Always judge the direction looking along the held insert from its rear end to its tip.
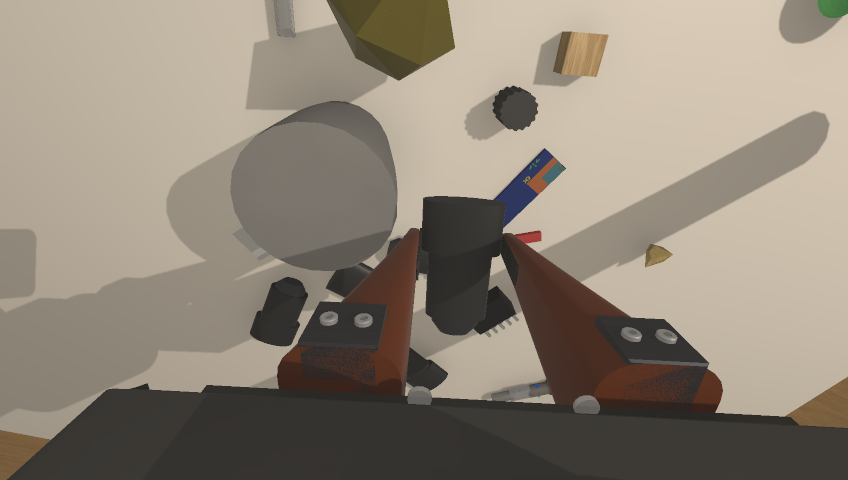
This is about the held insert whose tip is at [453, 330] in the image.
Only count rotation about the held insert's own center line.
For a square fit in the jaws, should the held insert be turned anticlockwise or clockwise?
anticlockwise
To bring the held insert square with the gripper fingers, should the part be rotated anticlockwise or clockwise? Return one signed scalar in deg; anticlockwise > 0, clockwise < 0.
5
